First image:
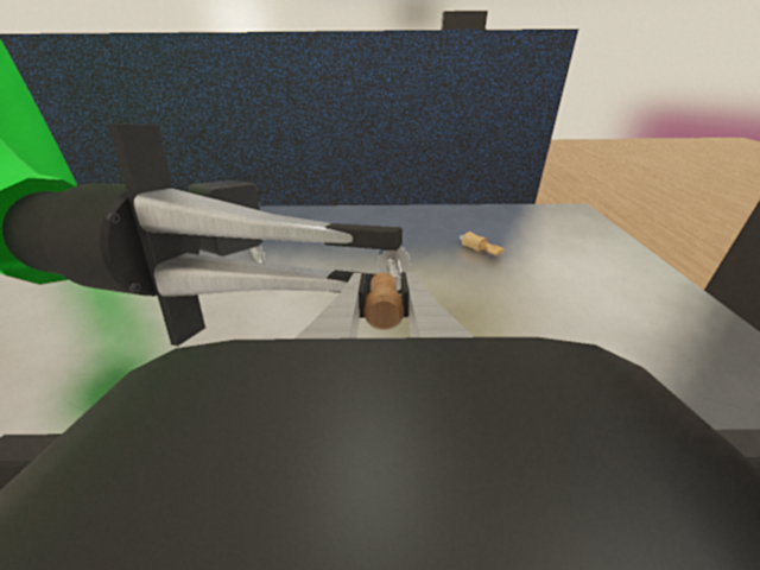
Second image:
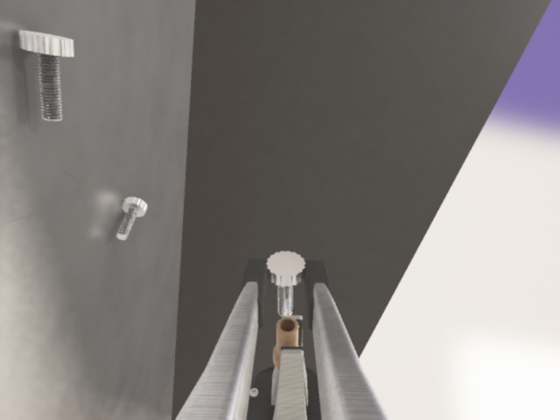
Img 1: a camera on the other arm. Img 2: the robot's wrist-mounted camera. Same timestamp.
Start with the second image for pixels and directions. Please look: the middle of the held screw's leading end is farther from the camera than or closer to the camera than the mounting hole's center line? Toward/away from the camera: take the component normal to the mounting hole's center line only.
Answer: farther
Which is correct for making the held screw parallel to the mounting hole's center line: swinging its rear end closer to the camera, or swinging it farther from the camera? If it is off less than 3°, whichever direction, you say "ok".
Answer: ok
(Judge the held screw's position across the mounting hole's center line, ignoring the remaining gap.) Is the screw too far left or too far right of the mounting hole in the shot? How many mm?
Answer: Left, 1.0 mm
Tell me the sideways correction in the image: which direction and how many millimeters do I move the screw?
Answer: Right, 1.0 mm
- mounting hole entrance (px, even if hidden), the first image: (383, 283)
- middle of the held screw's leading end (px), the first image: (395, 283)
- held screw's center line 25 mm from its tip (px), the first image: (393, 260)
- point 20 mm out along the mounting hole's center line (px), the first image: (383, 264)
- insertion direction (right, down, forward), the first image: [-0.01, 0.39, -0.92]
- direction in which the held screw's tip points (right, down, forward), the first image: [-0.01, 0.39, -0.92]
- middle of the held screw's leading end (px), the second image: (285, 311)
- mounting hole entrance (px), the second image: (287, 325)
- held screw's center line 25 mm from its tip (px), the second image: (285, 265)
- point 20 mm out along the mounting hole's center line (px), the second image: (288, 289)
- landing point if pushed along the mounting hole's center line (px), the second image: (285, 316)
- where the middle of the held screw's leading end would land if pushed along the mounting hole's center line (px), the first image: (395, 286)
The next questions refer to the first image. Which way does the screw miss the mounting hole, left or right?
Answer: right
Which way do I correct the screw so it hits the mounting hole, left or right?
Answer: left
